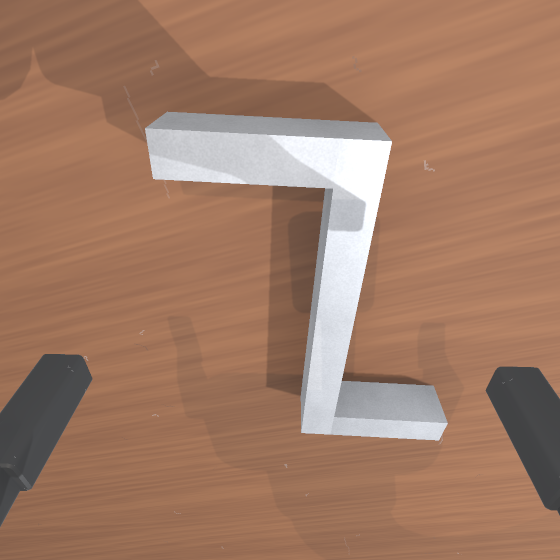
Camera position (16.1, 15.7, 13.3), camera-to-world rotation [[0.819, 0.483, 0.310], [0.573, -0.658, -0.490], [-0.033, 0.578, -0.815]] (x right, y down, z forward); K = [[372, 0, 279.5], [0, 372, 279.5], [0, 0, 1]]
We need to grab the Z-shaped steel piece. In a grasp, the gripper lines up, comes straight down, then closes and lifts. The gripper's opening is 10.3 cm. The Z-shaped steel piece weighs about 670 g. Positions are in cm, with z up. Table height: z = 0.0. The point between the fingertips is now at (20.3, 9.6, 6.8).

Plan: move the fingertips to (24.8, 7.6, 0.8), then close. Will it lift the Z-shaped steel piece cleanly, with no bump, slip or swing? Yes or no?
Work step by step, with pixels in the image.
Open fingertips: (231, 328) and (459, 334)
Their height above the table: 0.8 cm
Way in: clear.
The fingers overlap it by 1.5 cm from their tips.
Width at the pads: 1.4 cm
Once gripped, the pads press on it head-on.
Weight: about 670 g
Center of mass: (331, 310), 1.5 cm horizontally from the middle of where it's gripped
The pads can hold that.
Answer: Yes

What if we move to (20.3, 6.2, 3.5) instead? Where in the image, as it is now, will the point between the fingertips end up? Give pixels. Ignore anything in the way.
(236, 350)

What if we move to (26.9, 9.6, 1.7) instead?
(415, 341)

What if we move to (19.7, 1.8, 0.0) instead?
(188, 344)

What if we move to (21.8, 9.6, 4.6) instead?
(326, 337)
